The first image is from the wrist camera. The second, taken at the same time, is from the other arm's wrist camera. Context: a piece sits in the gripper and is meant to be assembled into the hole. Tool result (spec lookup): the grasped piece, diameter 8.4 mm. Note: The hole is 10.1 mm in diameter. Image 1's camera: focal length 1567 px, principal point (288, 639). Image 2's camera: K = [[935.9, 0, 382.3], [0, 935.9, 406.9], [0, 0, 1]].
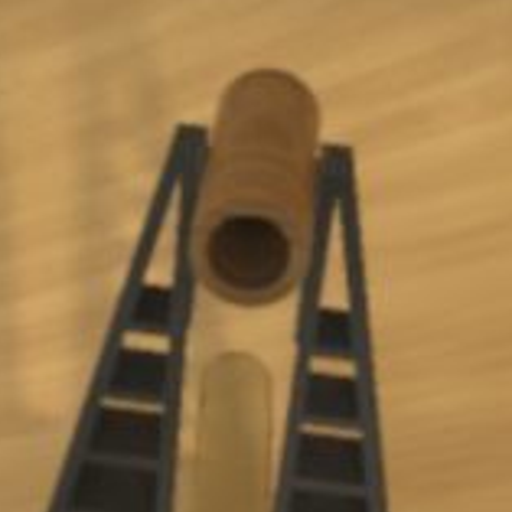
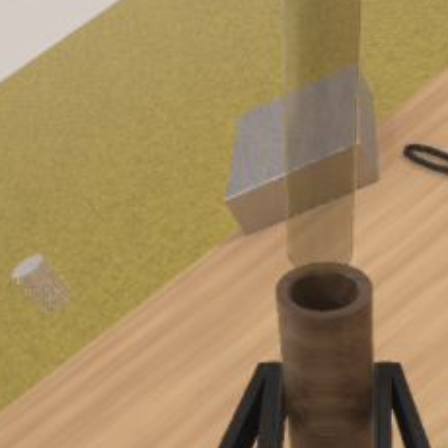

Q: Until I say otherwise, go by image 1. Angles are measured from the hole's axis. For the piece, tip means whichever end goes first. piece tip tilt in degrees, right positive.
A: -3.0
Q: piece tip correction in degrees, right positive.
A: 3.0
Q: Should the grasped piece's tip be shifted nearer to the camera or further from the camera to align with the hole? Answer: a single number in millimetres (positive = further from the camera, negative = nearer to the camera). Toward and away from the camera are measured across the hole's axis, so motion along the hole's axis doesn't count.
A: -9.7
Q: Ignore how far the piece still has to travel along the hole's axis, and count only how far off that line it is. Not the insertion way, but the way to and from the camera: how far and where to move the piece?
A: 9.7 mm closer to the camera
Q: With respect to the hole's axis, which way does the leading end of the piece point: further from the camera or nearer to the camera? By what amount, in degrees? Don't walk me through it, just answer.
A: 2.4 deg nearer
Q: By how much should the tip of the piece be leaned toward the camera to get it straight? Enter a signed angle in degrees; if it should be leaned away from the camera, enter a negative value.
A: -2.4°
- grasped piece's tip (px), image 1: (237, 378)
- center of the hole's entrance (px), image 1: (249, 255)
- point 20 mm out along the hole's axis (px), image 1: (235, 347)
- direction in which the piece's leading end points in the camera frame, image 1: [0.01, -0.72, 0.70]
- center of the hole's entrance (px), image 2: (324, 289)
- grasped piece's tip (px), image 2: (320, 259)
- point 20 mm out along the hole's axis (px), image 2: (317, 163)
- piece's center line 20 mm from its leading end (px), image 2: (320, 115)
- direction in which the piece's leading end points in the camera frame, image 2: [-0.05, 0.71, 0.70]
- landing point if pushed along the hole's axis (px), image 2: (323, 329)
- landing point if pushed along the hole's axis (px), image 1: (244, 325)
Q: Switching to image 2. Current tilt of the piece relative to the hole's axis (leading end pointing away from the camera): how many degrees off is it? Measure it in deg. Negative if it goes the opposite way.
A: 2.7
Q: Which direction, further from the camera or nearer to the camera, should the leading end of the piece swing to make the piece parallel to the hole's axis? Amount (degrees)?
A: 2.7 deg nearer
